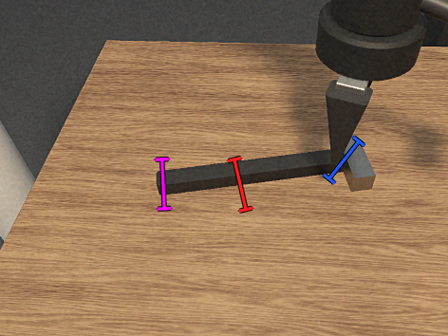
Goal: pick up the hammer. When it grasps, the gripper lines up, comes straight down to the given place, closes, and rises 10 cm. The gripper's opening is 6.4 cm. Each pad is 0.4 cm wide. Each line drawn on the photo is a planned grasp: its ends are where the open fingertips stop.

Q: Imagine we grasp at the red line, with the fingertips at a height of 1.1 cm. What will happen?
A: It swings in the fingers, since they grip too far from its center of mass.
